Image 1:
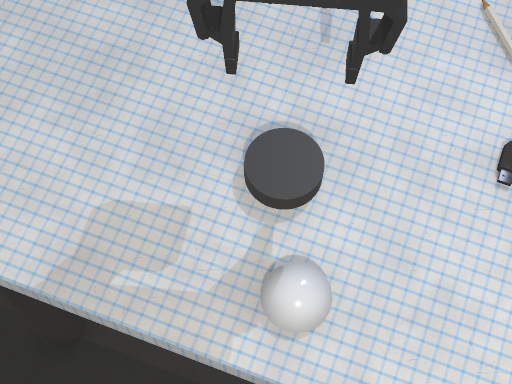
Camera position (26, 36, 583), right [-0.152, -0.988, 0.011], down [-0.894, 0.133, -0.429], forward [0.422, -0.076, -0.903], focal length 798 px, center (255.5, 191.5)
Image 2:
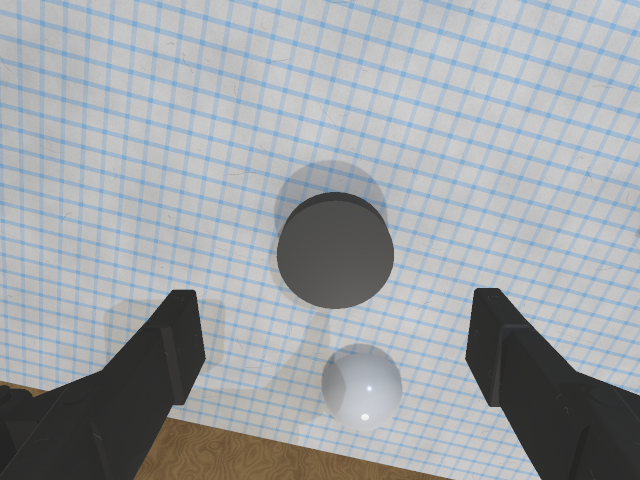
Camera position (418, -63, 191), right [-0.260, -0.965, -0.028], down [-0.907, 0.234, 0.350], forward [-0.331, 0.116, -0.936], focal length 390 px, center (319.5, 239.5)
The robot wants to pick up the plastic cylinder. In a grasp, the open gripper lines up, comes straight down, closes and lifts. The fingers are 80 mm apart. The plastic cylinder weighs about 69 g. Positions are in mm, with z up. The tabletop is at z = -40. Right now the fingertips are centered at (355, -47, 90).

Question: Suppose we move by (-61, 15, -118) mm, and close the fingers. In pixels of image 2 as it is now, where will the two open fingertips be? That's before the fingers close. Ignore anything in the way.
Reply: (271, 308) and (396, 307)

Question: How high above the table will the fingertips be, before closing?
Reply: 12 mm

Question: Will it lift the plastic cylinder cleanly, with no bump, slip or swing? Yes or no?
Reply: No
